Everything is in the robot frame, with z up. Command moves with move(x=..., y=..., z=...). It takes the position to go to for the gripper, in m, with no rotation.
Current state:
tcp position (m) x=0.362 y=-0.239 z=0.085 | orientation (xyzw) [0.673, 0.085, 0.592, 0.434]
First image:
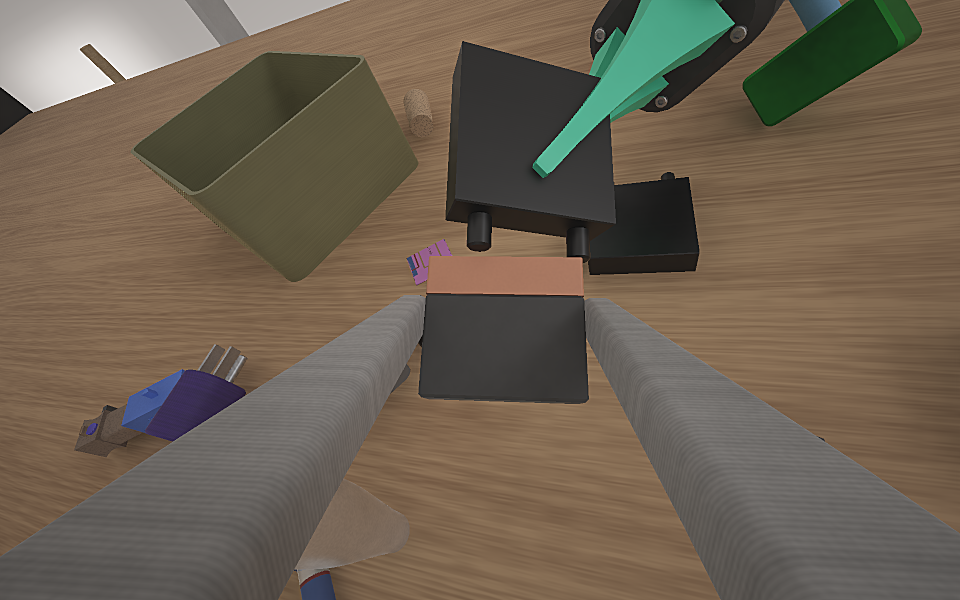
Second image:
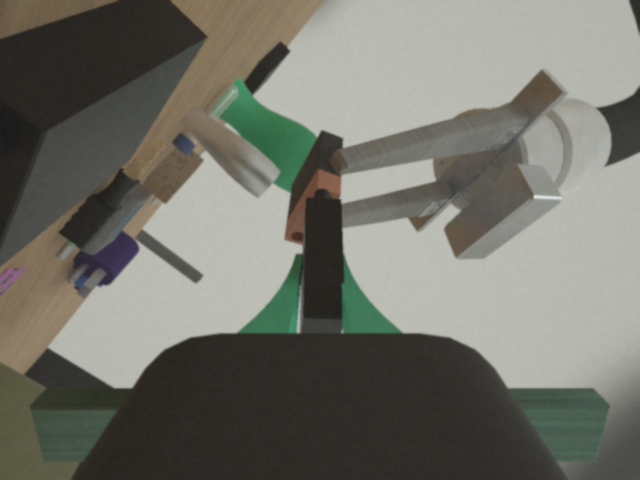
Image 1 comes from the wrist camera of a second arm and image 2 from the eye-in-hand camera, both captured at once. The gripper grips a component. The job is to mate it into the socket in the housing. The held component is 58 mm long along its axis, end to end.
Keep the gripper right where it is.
move(x=0.362, y=-0.239, z=0.085)
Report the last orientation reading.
[0.673, 0.085, 0.592, 0.434]
